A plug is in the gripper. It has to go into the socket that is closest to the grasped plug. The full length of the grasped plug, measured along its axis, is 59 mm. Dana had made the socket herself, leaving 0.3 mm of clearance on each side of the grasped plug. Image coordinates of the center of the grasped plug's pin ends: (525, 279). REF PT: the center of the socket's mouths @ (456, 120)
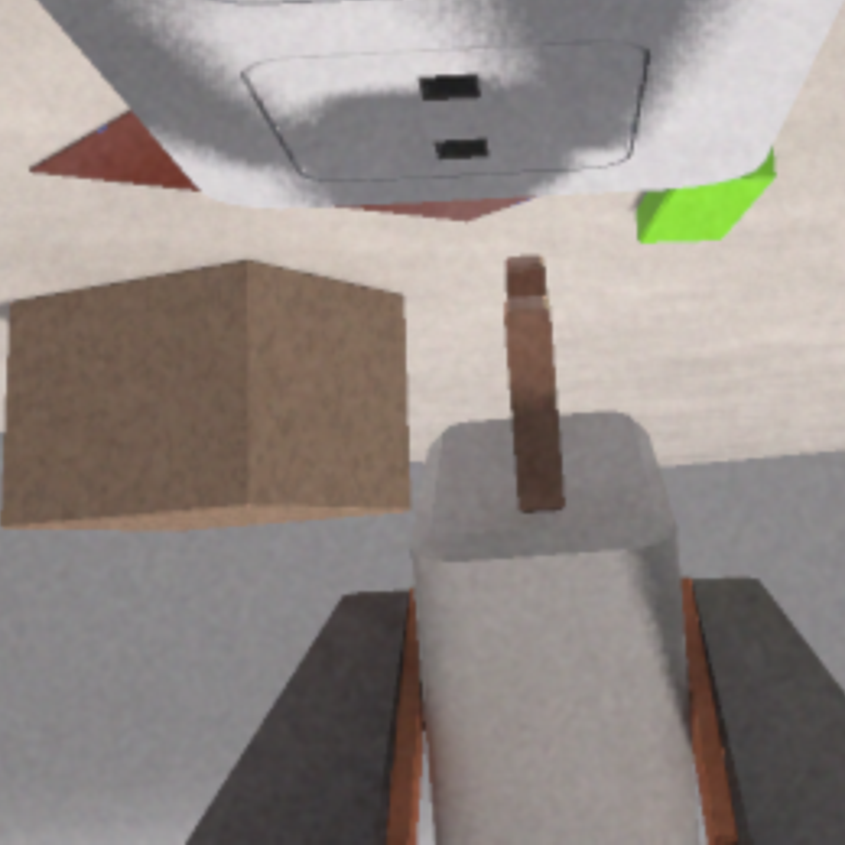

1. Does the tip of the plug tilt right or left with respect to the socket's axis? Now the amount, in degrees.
left, 1.7°
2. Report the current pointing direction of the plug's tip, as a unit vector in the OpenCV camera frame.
[-0.07, -1.00, -0.05]
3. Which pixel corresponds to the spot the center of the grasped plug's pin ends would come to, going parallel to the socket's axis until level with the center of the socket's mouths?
(516, 111)
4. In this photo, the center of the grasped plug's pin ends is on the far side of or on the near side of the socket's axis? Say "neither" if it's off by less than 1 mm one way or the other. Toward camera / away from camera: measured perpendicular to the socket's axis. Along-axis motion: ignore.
near side
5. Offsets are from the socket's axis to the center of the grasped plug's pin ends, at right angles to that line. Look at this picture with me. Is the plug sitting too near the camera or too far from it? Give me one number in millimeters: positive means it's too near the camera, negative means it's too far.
+2.3 mm
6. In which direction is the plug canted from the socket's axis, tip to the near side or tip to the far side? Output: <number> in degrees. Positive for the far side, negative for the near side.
-20.6
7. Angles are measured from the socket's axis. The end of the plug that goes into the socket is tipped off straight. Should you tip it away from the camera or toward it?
away
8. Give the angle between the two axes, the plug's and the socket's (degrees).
20.7°
